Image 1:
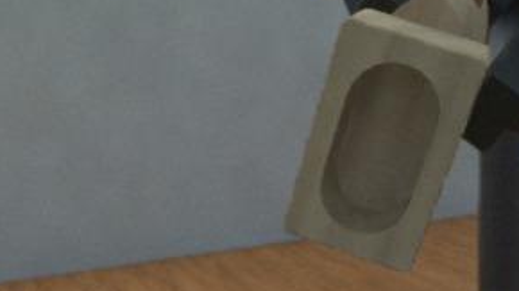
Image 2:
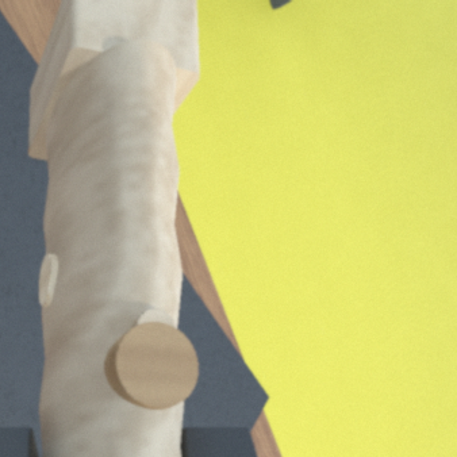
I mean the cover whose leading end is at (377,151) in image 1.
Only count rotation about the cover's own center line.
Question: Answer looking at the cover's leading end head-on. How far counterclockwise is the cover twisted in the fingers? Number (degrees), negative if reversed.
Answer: 18
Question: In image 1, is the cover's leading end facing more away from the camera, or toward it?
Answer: Toward
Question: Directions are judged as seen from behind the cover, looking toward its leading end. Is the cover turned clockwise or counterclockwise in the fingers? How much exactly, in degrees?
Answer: Clockwise, 18 degrees
